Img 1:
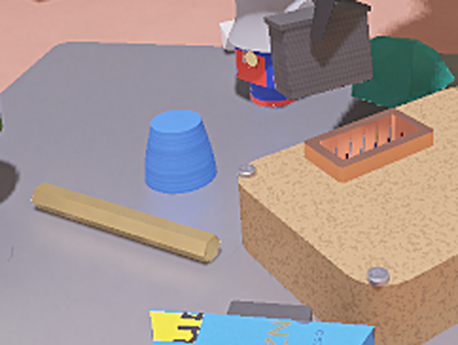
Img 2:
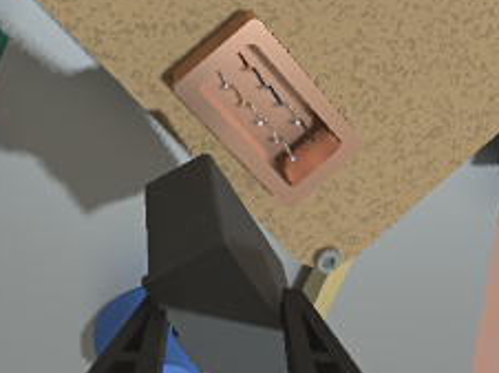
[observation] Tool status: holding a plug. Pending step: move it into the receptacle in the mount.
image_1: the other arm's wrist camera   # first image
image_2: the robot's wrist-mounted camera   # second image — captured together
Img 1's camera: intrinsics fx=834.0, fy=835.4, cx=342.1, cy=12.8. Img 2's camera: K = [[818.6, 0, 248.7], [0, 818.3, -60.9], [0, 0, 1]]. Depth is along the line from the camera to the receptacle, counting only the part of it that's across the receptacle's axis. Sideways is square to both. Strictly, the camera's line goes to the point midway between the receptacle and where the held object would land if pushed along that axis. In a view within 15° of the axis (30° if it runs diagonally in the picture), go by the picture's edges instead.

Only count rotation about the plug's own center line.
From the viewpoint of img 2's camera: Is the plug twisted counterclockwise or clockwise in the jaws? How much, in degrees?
28.9 deg counterclockwise
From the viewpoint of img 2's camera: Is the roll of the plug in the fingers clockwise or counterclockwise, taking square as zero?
Counterclockwise
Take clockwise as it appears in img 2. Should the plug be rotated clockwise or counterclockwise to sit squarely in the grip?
Clockwise
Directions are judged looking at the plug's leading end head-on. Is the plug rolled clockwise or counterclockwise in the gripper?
Clockwise
